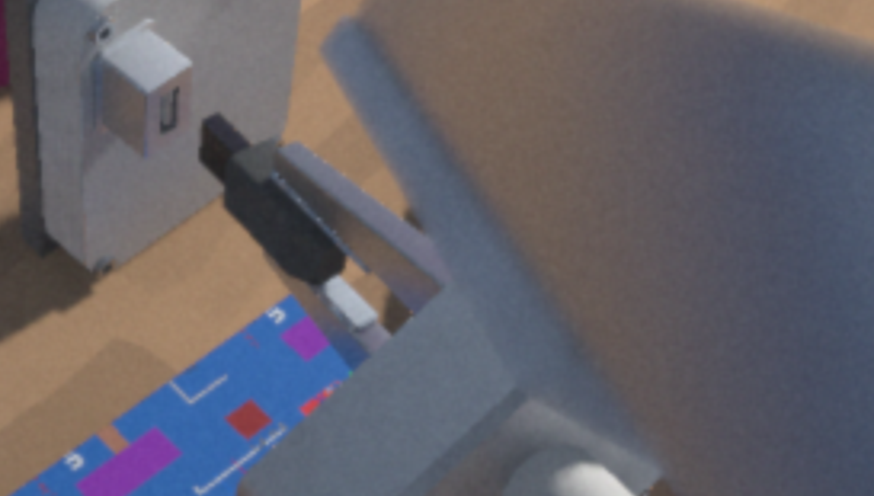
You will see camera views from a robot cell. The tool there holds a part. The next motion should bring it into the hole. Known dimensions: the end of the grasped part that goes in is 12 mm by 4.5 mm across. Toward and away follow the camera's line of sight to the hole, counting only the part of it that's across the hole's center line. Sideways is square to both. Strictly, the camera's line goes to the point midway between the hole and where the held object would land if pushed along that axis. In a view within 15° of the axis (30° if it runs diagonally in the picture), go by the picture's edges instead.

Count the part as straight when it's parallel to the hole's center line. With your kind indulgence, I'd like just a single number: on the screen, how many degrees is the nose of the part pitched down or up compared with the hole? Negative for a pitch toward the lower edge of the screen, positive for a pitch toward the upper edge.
+6°
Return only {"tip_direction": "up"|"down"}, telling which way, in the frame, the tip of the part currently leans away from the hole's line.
{"tip_direction": "up"}
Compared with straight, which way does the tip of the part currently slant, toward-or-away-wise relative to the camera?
Away from the camera
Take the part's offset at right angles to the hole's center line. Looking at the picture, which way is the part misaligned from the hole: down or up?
Up
